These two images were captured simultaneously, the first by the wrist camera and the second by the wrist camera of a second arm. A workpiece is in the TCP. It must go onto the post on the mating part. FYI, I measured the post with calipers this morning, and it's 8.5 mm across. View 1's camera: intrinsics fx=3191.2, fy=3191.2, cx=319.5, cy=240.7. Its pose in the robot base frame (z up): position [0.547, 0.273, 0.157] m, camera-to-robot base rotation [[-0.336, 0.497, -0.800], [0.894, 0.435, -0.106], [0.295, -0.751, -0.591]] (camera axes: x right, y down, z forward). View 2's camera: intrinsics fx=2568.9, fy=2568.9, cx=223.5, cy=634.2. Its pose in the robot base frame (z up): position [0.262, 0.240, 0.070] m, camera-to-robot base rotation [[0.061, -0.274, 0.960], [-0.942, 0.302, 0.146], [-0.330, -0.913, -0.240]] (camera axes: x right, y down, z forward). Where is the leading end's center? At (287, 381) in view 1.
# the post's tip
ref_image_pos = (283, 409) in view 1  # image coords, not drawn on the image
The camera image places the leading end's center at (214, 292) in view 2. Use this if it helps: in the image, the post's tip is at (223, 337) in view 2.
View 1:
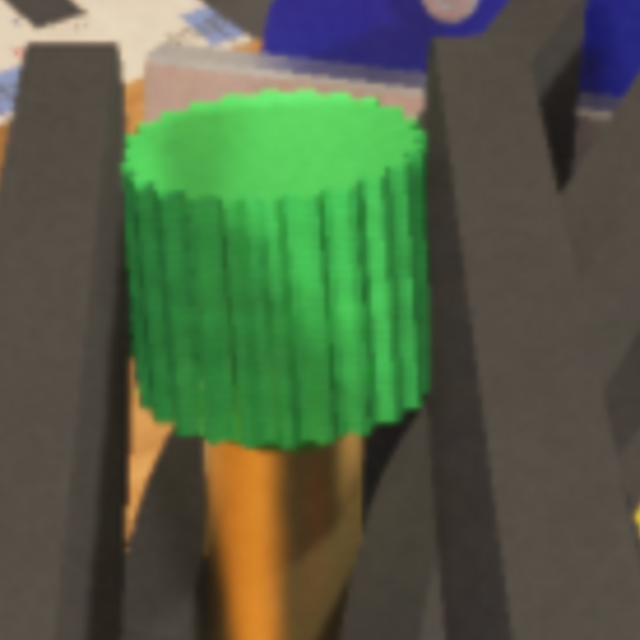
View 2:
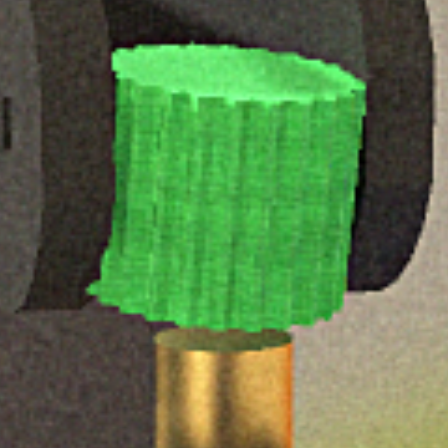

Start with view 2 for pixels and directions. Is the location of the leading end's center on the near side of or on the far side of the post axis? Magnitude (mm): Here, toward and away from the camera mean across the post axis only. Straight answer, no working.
far side, 1.2 mm
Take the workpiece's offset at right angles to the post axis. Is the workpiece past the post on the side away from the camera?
Yes
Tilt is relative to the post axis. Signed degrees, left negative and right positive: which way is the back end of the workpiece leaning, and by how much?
+5°
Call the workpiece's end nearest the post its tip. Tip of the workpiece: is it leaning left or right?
Left.
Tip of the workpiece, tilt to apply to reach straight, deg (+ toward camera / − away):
5°
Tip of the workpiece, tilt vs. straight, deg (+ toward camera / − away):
-5°
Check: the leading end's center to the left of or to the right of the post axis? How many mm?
left, 0.6 mm
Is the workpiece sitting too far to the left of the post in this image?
Yes
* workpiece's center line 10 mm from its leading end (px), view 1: (274, 204)
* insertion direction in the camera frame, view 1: [0.01, 0.87, 0.49]
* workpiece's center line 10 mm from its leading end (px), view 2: (228, 129)
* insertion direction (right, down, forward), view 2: [0.00, 0.95, 0.31]
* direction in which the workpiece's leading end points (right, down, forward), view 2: [-0.09, 0.91, 0.40]
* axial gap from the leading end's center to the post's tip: 2.6 mm
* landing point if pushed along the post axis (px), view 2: (214, 333)
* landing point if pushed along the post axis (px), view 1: (287, 422)
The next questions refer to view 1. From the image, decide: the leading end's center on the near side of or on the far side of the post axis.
near side
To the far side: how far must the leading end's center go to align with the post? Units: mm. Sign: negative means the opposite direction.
1.3
